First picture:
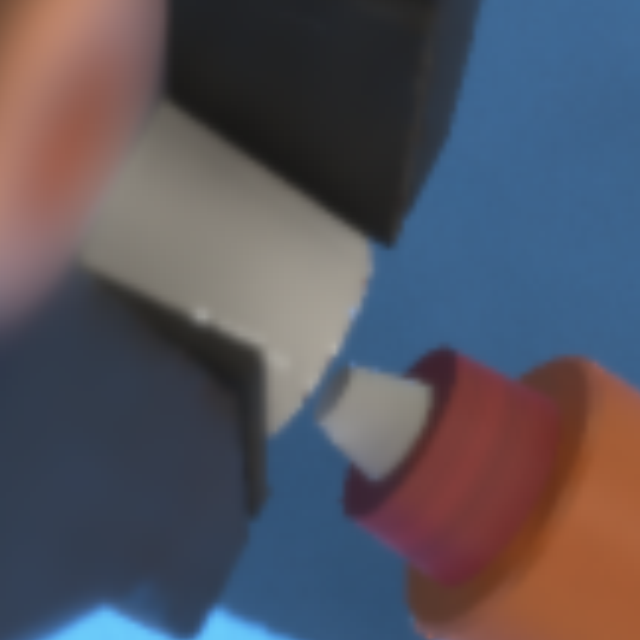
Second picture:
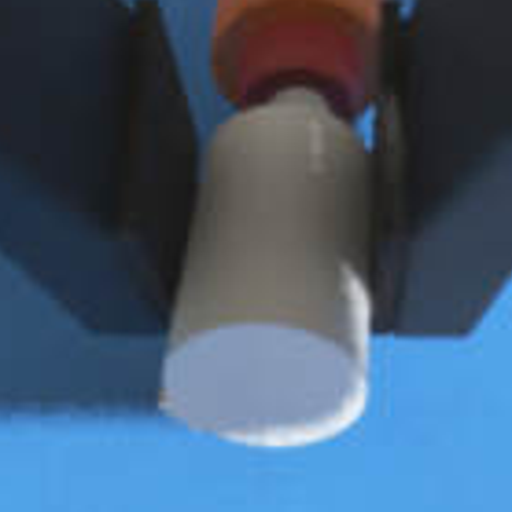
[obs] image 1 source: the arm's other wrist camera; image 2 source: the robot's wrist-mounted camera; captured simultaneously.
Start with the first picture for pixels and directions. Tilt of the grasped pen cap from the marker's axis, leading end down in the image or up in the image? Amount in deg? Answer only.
2 degrees down
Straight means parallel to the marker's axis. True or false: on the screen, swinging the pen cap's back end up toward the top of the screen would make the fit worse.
True
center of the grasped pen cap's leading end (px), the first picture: (287, 355)
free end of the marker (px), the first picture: (332, 392)
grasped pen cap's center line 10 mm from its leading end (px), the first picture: (156, 268)
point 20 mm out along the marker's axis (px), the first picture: (59, 228)
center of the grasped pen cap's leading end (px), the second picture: (289, 167)
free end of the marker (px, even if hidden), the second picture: (296, 143)
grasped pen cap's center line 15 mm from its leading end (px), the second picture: (277, 273)
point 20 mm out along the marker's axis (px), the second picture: (288, 287)
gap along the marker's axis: 3.8 mm
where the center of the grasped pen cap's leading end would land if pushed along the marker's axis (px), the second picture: (291, 143)
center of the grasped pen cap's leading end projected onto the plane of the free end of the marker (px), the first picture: (337, 384)
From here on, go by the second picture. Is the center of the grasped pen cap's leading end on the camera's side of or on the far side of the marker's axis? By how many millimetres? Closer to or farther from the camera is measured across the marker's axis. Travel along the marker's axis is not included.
0.0 mm
